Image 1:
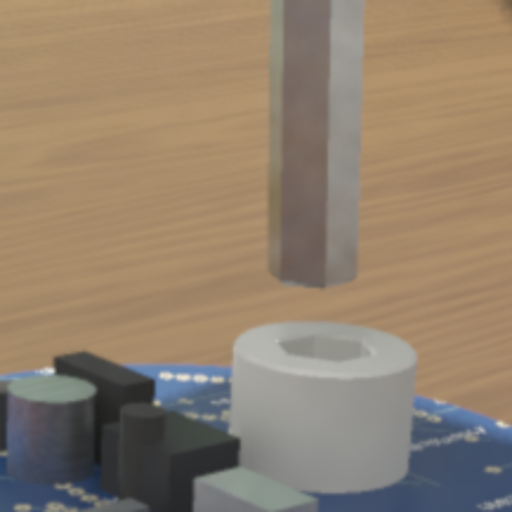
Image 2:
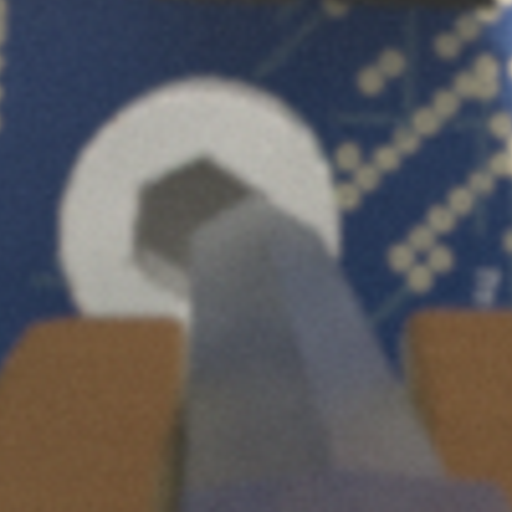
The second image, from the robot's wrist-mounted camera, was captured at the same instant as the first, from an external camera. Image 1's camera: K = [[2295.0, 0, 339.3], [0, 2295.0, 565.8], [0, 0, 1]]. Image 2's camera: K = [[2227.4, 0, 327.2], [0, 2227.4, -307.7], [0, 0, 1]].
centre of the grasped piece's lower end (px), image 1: (312, 278)
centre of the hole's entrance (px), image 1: (325, 346)
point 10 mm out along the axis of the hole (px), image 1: (333, 240)
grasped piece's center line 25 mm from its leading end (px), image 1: (316, 5)
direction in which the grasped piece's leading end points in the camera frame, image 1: [-0.02, 0.93, 0.36]
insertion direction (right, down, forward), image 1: [-0.07, 0.93, 0.37]
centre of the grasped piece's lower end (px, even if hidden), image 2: (255, 267)
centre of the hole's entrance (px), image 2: (199, 232)
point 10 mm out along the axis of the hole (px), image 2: (192, 256)
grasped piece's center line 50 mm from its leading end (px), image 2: (290, 433)
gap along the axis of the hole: 5.4 mm
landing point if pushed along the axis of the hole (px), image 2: (256, 254)
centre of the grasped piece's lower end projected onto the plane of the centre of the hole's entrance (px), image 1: (308, 334)
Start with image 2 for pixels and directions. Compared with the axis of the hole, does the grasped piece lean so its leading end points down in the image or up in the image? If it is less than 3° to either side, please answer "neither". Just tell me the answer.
neither
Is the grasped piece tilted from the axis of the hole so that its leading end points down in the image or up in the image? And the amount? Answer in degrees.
down, 1°
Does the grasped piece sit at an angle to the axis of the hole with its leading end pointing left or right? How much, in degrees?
left, 2°
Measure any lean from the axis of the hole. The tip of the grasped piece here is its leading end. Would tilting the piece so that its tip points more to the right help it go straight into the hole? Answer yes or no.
yes
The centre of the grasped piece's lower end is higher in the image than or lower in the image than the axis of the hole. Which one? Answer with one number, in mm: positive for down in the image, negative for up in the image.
1.3
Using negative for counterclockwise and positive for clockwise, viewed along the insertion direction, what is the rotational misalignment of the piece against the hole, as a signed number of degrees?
-3°
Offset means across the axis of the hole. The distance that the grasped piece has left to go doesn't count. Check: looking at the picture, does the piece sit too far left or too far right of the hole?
Too far right
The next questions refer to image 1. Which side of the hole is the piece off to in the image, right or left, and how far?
Left, 1.7 mm
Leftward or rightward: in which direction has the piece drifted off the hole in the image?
Leftward
